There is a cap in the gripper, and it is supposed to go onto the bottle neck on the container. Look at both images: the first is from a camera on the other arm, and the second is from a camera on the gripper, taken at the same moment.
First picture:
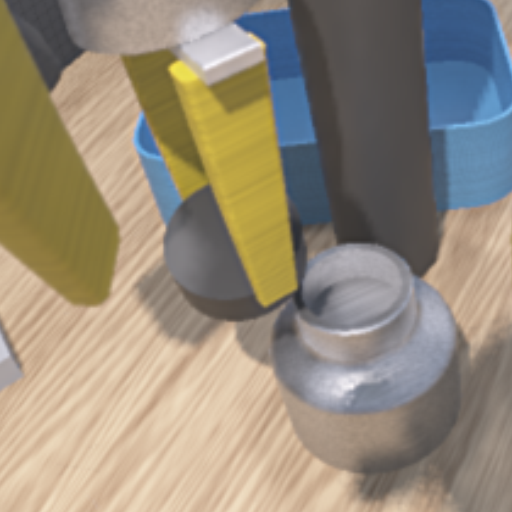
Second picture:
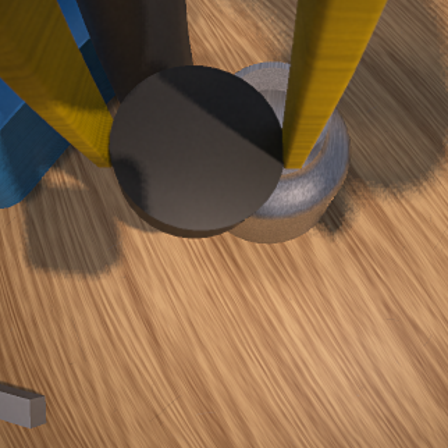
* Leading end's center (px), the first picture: [240, 260]
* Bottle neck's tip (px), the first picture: [351, 285]
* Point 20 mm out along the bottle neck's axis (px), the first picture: [344, 250]
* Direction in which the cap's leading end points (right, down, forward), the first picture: [-0.01, 0.52, 0.86]
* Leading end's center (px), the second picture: [193, 160]
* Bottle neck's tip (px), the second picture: [274, 104]
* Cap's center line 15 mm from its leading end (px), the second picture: [198, 145]
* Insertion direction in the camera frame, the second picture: [0.00, 0.48, 0.88]
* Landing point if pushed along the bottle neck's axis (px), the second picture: [197, 174]
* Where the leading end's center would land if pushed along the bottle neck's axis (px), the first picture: [247, 281]
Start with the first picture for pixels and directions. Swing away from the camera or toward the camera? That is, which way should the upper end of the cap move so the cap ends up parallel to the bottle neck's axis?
Away
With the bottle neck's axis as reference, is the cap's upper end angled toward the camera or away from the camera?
Toward
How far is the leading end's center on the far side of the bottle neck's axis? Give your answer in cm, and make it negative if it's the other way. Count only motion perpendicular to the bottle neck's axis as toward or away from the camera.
+1.74
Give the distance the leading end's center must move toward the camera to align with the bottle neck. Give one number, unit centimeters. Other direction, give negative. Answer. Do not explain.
+1.74
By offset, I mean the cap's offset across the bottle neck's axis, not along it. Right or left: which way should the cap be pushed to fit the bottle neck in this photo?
It should be pushed to the right.
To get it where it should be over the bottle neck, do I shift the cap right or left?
right
